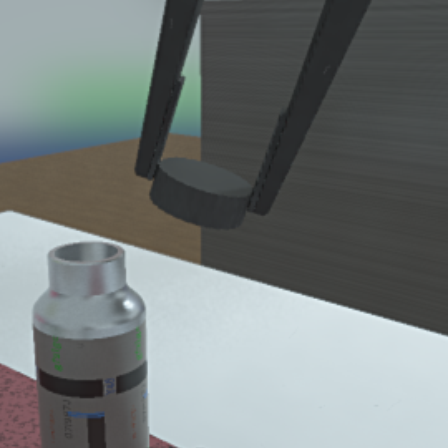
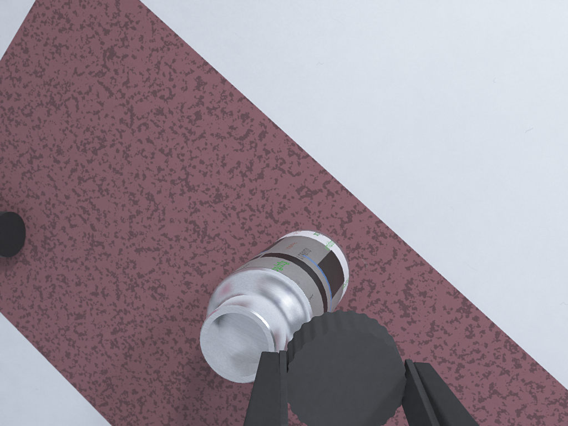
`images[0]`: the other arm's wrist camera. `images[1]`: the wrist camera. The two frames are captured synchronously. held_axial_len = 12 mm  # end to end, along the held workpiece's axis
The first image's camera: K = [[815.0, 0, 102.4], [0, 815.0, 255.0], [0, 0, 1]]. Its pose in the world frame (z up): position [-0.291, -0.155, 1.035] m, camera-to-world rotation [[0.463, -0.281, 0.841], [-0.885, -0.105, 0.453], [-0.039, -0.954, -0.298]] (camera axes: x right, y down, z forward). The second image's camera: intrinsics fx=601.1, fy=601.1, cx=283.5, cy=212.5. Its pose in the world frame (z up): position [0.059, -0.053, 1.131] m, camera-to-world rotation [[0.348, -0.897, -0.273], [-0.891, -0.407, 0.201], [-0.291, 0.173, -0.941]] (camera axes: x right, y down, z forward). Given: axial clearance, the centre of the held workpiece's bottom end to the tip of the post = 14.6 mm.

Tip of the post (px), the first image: (86,251)
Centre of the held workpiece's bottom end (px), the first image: (195,208)
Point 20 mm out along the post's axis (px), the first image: (83,198)
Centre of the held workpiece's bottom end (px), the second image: (341,362)
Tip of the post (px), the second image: (236,345)
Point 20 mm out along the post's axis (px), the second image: (213,369)
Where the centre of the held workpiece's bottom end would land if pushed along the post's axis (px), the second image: (350,344)
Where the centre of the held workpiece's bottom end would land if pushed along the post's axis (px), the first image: (195,247)

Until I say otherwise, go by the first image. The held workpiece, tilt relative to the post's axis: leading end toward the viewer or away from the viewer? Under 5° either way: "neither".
Away

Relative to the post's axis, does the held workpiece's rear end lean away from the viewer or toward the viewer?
Toward

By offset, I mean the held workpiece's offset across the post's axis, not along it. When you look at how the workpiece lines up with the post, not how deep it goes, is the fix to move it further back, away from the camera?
No

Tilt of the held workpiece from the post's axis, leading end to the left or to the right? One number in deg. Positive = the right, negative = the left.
-17

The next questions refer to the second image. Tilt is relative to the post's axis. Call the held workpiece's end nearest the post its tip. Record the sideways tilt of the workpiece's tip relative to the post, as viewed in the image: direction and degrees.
Left, 17°

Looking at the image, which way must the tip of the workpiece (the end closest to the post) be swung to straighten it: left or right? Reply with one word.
right
